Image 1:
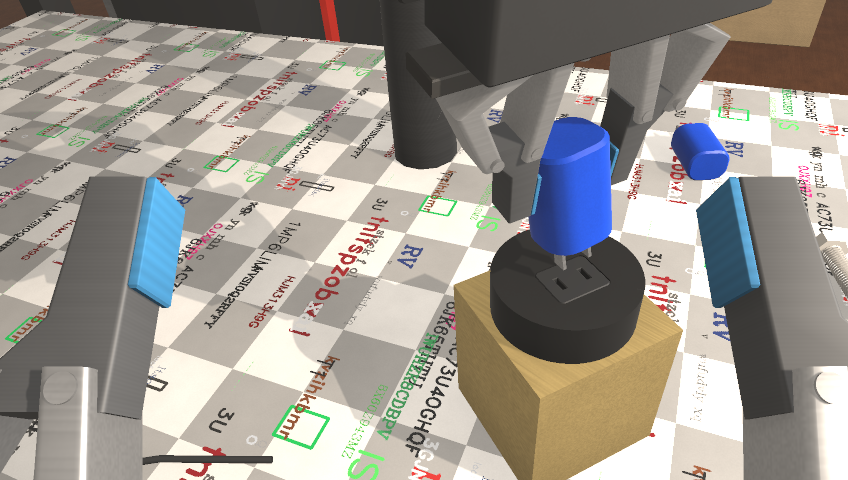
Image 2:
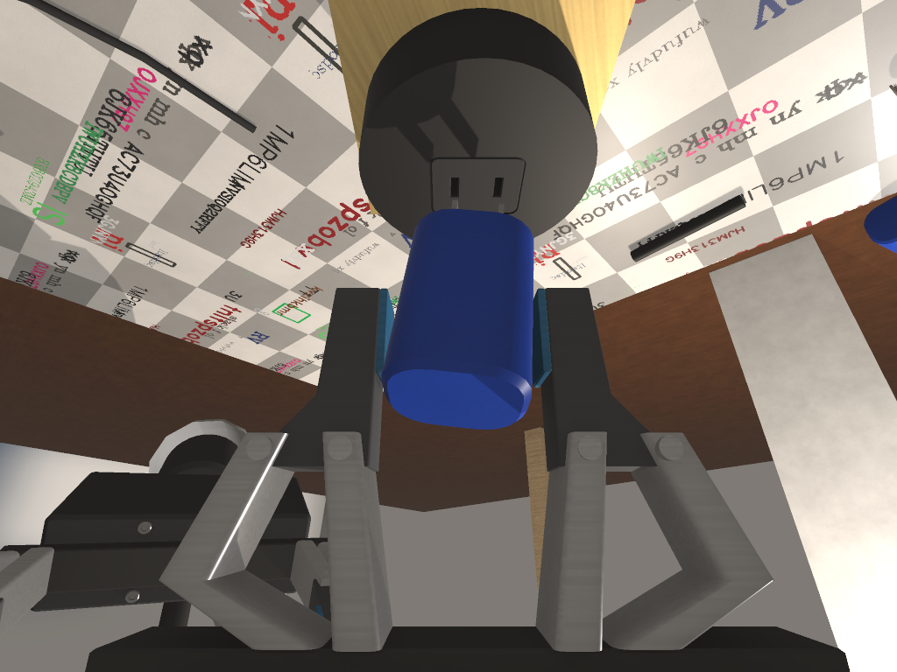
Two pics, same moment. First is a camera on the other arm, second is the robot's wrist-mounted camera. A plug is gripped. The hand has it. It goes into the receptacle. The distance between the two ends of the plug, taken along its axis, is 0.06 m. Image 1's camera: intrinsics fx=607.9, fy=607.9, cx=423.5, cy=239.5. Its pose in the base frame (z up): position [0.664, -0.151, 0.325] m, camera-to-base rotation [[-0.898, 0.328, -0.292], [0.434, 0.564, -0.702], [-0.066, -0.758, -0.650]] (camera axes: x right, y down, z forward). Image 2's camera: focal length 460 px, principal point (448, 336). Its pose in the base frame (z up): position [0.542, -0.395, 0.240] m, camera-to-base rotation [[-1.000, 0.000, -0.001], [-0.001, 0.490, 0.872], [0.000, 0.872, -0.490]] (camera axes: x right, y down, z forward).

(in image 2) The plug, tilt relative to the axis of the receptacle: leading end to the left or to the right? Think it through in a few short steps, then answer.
Leading end at (478, 210)
50 mm back along its center line: (459, 360)
If it were straight, that would be at (484, 372)
The difference has a component of 24.3 px to the left
At about 4.5 px/mm, that's 24.3 / 4.5 = 5.4 mm
Its rear end leans asin(5.4 / 50) = 6° that way, so its leading end points to the right
So: right
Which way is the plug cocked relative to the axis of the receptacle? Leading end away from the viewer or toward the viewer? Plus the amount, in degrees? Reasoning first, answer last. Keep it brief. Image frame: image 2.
If it were straight, the plug would be seen about 45° from end-on
It's seen about 40° from end-on
Its rear end leans 45 - 40 = 5° toward the viewer, so its leading end points away from the viewer
So: 5° away
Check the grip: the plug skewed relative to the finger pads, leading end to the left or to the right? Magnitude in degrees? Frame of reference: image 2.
7° right
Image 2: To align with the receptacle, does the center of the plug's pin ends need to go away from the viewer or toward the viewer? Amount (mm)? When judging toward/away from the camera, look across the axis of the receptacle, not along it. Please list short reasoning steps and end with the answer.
Image 2: leading end at (478, 210), receptacle at (476, 187)
Image 1: leading end at (573, 259), receptacle at (572, 278)
Let g be the gap along the axis, d the offset away from image 2's camera, and s the offset to the right in image 2
s ≈ 0.3 mm
In image 2 it looks 6.0 mm out along the axis: 0.68 g + 0.73 d = 6.0
In image 1 it looks 7.8 mm out along the axis: 0.72 g - 0.48 d + 0.5 s = 7.8
Solving: g = 9.9 mm, d = -1.0 mm
So: 1.0 mm away
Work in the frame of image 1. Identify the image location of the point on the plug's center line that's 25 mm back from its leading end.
(569, 213)
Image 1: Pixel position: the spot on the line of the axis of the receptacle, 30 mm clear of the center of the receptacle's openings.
(579, 225)
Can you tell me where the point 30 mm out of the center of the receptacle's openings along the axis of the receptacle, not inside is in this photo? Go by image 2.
(479, 269)
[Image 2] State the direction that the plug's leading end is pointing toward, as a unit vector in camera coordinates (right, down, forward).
[0.12, -0.81, 0.57]
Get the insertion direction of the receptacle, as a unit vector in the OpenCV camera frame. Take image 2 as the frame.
[0.00, -0.87, 0.49]
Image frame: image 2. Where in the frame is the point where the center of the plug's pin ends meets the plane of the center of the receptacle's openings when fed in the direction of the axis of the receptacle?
(476, 184)
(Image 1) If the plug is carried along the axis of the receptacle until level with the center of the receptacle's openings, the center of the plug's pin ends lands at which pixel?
(570, 276)
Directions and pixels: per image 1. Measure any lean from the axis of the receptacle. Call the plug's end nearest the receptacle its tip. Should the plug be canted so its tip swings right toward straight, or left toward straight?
Left
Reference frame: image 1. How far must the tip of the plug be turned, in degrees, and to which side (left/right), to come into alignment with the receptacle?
9 degrees, left
